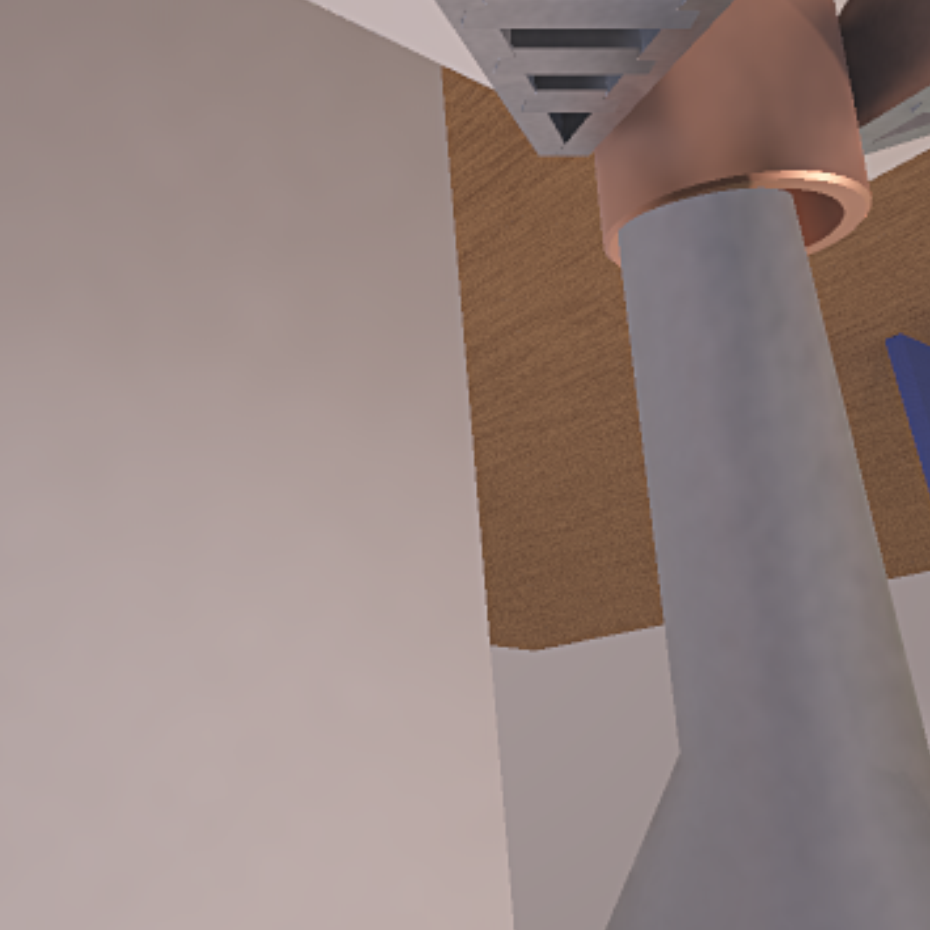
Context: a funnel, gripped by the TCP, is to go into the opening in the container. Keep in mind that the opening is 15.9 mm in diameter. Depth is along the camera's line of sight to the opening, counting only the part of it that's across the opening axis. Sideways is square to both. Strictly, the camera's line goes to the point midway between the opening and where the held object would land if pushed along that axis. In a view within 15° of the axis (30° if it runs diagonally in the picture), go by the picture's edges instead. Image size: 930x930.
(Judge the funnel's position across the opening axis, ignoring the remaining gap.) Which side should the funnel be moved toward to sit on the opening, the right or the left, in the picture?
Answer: right

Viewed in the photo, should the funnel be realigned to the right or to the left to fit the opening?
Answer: Right

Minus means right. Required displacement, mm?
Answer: -2 mm

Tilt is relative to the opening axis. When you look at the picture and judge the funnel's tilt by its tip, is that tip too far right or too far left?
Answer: The tip is too far left.

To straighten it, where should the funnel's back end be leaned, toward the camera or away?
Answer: It should be leaned toward the camera.

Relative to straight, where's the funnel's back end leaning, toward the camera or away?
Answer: It's leaning away from the camera.

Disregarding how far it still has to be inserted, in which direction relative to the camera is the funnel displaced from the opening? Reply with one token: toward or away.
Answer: toward
